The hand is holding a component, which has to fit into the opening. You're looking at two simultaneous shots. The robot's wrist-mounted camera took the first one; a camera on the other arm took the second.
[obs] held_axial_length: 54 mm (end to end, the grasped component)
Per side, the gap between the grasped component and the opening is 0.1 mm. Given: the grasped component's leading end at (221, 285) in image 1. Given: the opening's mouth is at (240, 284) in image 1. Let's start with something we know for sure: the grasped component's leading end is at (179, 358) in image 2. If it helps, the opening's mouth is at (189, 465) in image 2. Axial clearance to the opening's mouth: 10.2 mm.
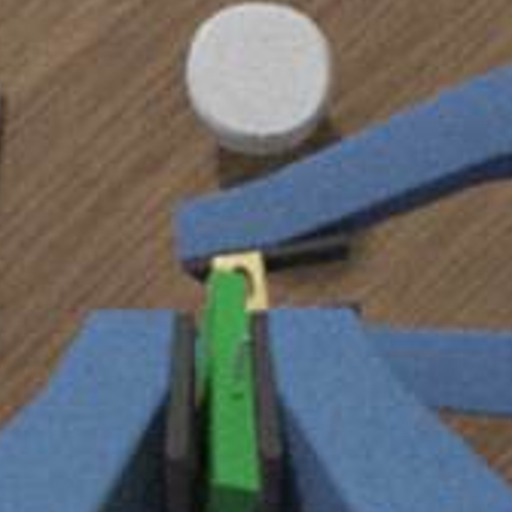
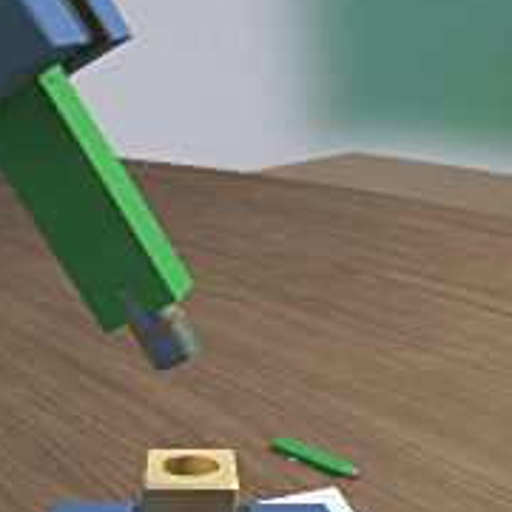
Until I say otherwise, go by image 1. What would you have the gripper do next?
Tilt the component's back end 2° left and 30° up in the image, pivoting on its tip. Twist it 23° counterclockwise, as seen from its back end. Shift the component 2.6 mm right and 1.4 mm up in the image. Then push it straight in.
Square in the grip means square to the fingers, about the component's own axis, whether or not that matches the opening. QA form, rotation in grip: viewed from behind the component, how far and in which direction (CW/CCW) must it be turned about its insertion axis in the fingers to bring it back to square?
15° CCW
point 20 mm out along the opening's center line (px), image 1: (238, 264)
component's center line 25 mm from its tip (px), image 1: (223, 370)
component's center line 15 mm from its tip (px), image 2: (95, 224)
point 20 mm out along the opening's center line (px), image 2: (190, 265)
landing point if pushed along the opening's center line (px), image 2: (179, 452)
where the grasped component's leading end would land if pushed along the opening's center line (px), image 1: (223, 293)
